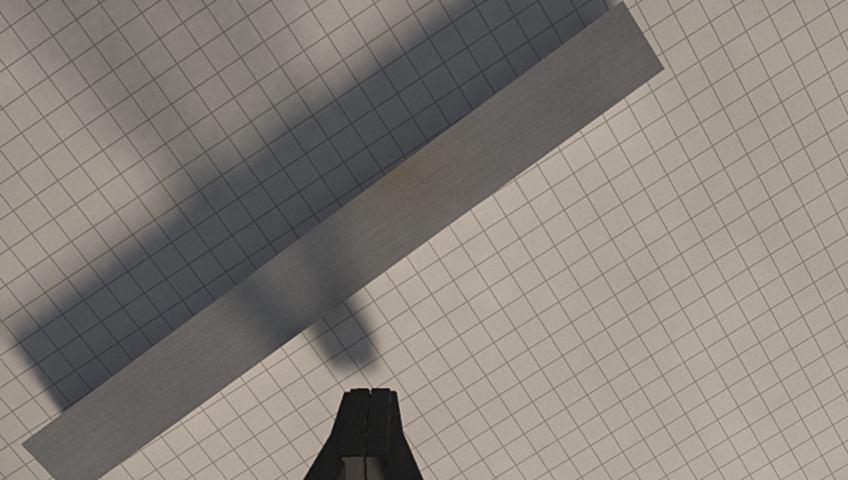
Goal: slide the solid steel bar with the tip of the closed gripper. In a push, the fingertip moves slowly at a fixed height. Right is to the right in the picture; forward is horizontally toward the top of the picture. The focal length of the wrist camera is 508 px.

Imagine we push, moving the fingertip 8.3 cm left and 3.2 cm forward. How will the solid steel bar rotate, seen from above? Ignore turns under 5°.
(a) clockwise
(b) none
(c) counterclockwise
a
